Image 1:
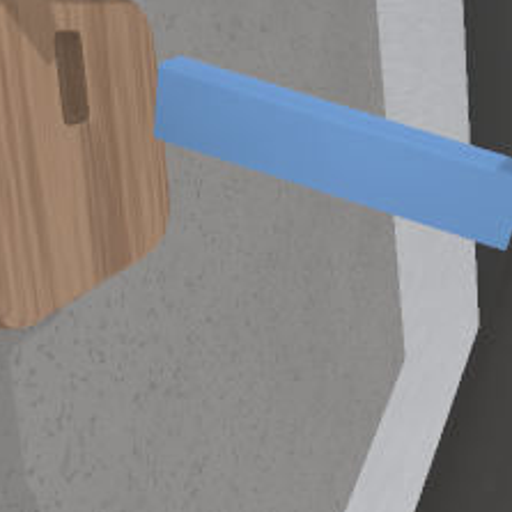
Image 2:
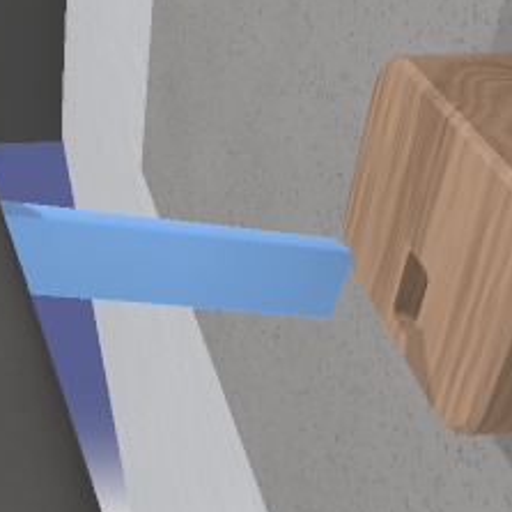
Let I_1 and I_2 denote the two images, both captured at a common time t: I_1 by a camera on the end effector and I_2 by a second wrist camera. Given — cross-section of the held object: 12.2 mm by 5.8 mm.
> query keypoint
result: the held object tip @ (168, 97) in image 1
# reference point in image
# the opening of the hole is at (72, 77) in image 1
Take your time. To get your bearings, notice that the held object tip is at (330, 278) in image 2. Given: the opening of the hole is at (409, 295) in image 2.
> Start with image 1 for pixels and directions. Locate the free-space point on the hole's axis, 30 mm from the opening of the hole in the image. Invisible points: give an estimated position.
(278, 70)
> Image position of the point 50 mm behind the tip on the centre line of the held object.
(483, 196)
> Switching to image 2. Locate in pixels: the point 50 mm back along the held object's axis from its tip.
(49, 250)
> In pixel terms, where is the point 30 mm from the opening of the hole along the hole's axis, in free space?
(226, 300)
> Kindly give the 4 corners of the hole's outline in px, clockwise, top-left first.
(409, 247), (429, 276), (410, 342), (391, 311)
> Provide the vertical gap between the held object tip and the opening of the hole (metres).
0.013 m
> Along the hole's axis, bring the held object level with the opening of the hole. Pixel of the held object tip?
(412, 275)
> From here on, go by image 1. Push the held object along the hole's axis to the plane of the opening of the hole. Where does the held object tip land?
(77, 100)
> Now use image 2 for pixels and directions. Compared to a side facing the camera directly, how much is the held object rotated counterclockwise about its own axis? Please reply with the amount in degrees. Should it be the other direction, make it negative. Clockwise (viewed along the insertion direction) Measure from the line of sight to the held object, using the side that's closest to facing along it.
-25
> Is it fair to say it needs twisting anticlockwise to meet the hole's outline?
No
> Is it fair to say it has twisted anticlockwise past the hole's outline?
Yes
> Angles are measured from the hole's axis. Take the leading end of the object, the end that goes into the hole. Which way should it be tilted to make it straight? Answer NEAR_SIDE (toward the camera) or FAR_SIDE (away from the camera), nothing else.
NEAR_SIDE
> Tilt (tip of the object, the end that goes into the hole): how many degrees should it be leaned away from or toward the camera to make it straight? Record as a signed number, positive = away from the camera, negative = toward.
-20°
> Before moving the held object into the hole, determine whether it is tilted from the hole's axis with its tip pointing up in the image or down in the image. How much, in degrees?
down, 6°
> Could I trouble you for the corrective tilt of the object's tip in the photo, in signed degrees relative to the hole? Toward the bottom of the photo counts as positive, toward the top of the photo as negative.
-6°
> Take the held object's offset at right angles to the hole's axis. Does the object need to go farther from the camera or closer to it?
Farther from the camera, by 2 mm.
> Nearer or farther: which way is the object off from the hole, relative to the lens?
Nearer
